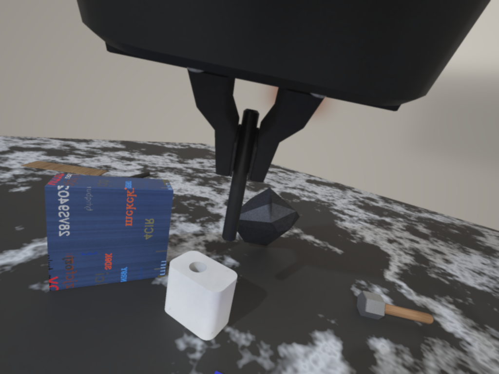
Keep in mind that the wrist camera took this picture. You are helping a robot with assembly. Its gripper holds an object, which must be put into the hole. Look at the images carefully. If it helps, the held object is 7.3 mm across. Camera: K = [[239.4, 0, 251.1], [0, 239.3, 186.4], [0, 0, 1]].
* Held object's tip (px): (228, 239)
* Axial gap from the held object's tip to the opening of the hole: 21.9 mm
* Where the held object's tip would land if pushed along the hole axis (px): (221, 275)
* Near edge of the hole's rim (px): (196, 272)
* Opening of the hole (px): (198, 266)
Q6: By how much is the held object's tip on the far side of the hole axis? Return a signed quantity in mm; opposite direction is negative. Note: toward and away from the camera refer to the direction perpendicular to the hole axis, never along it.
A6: -4.9
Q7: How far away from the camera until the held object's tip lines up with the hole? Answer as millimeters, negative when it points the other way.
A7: 4.9
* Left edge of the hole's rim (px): (189, 265)
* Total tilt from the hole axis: 0°
